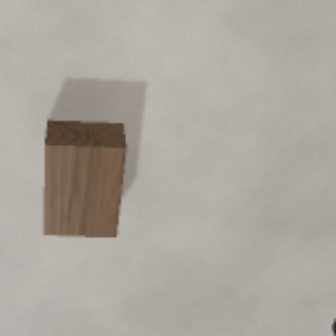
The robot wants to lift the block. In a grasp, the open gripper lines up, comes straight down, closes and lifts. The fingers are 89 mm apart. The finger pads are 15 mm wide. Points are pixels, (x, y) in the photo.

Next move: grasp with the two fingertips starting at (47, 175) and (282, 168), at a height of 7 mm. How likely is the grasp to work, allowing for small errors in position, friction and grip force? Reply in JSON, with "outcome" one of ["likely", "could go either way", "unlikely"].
{"outcome": "could go either way"}
